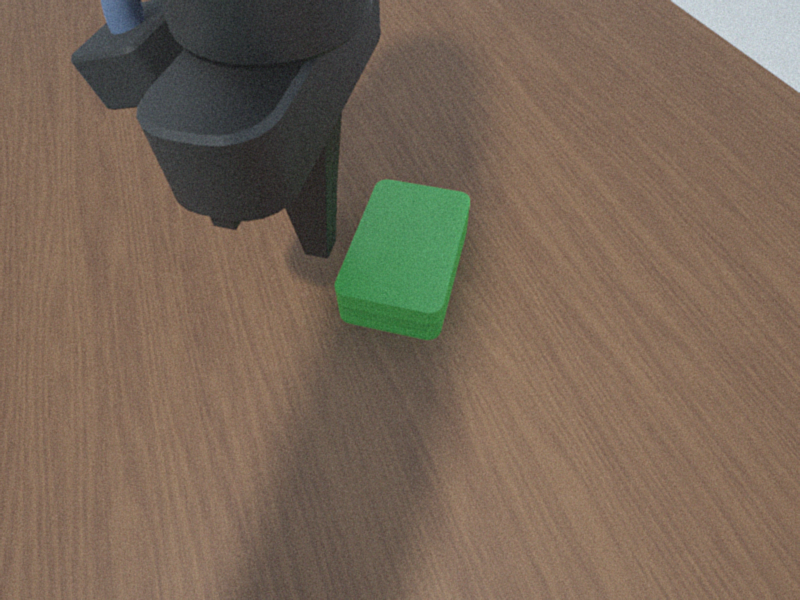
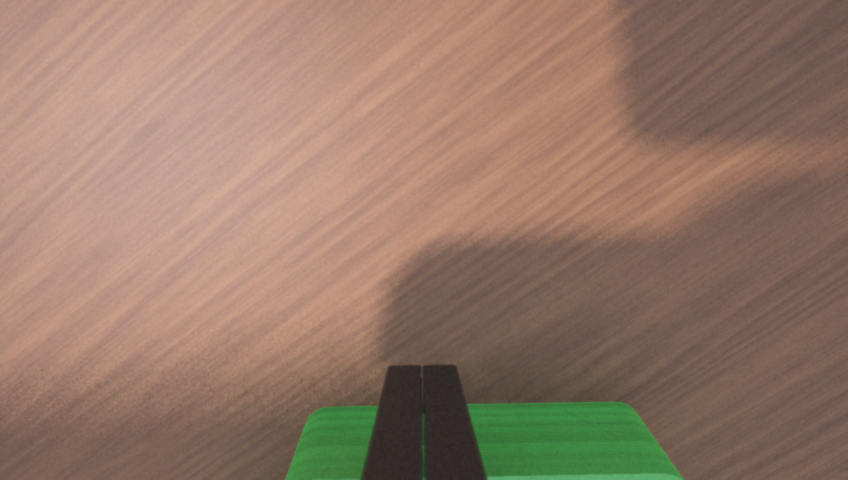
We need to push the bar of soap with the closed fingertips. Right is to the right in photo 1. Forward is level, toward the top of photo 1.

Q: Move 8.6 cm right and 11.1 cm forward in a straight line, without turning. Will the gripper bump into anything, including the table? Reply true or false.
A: true
